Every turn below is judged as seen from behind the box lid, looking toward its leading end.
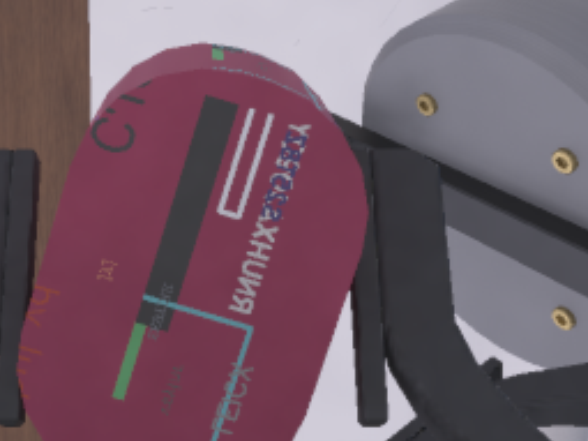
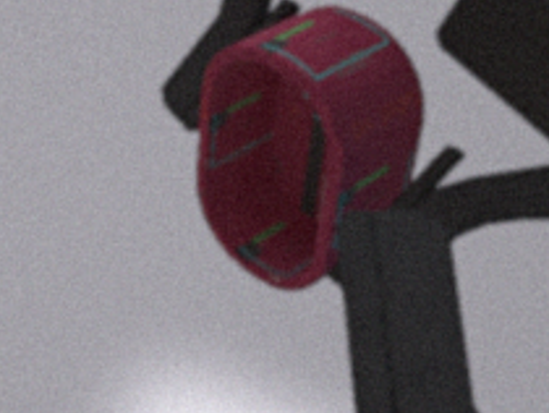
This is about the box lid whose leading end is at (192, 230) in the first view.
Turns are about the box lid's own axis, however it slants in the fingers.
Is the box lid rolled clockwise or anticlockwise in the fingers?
Clockwise
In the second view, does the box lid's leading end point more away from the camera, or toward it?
Toward
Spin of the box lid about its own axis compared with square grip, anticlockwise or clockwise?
Clockwise
